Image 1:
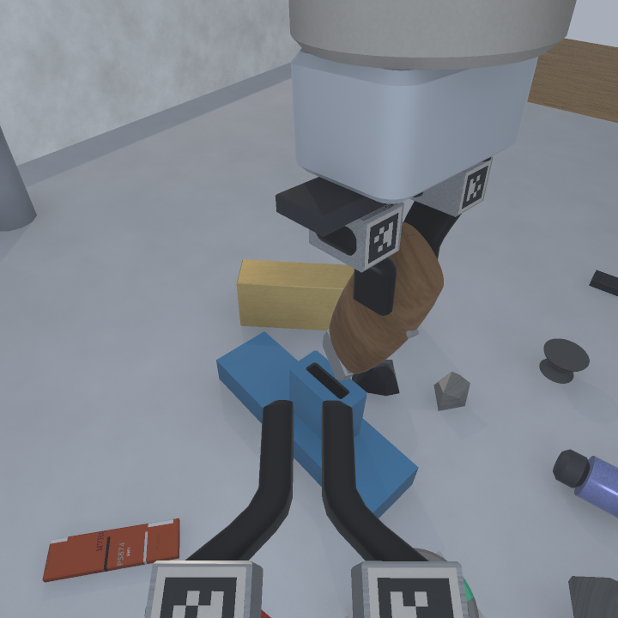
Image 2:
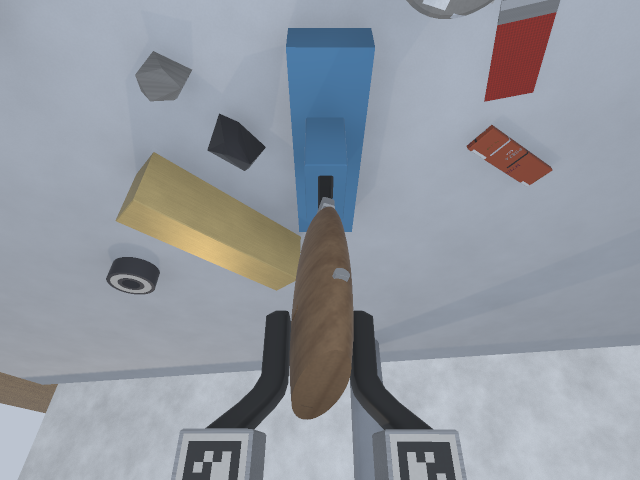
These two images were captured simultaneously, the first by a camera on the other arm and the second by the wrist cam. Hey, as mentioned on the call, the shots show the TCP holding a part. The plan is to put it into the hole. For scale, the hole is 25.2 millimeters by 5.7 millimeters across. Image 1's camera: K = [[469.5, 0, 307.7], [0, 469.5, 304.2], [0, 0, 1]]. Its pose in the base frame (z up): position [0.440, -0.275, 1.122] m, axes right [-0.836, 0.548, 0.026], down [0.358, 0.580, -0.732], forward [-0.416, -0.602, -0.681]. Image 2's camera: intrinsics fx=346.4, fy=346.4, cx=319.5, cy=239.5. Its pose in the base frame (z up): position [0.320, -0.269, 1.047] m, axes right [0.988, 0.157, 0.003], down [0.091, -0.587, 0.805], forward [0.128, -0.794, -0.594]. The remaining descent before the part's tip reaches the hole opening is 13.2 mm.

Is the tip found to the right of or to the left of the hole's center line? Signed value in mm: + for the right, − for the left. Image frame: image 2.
-2.5

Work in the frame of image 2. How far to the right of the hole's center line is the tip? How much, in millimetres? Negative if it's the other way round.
-2.5

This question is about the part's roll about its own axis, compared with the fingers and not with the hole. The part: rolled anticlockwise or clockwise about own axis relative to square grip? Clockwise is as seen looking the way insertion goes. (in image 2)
clockwise

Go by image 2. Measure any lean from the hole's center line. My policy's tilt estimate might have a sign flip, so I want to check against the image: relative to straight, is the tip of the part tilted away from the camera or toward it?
The tip is tilted away from the camera.

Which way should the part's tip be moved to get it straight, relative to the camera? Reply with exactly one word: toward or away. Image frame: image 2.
toward

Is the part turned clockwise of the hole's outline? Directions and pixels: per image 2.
Yes.

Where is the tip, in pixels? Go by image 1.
(332, 361)

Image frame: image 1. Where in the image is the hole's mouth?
(327, 380)

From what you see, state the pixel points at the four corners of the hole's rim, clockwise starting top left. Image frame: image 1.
(307, 368), (315, 363), (348, 392), (340, 398)

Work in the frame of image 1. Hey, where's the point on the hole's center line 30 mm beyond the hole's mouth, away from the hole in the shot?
(330, 341)

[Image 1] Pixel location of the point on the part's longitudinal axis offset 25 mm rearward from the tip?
(349, 340)

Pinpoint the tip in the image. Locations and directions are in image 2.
(320, 215)

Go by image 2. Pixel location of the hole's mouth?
(325, 195)

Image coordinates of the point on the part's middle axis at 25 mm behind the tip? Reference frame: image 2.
(320, 242)

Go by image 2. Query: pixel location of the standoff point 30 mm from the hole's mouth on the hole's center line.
(326, 243)

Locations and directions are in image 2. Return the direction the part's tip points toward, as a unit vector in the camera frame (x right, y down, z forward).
[0.00, -0.53, 0.85]

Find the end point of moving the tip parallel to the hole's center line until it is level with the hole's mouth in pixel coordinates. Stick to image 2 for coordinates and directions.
(320, 195)

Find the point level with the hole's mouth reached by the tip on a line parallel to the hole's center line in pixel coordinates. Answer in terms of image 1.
(330, 377)
